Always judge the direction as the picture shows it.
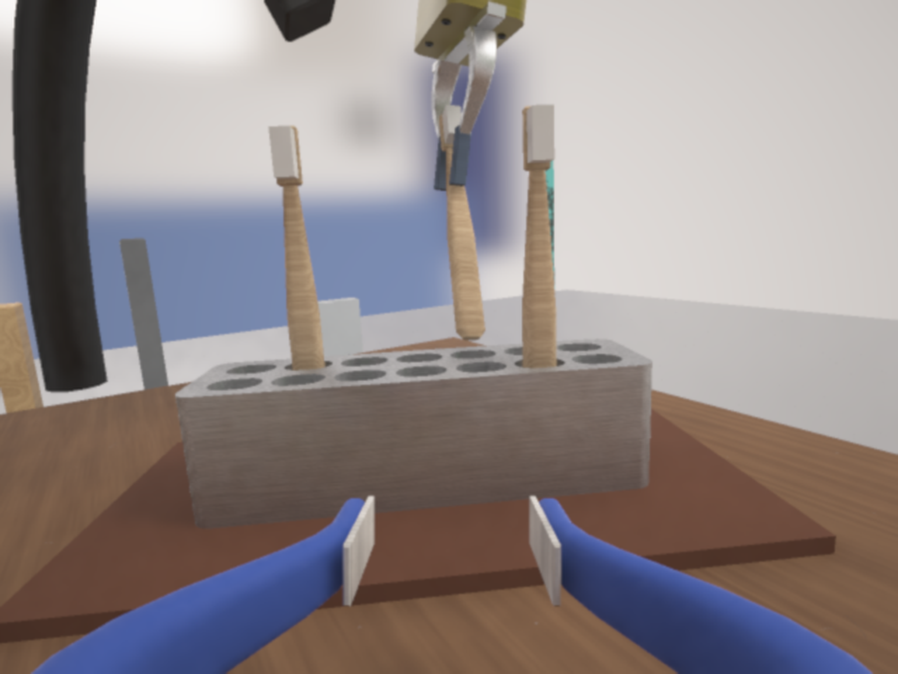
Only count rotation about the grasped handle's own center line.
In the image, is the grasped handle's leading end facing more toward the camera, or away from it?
toward

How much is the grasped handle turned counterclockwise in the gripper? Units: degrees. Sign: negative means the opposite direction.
2
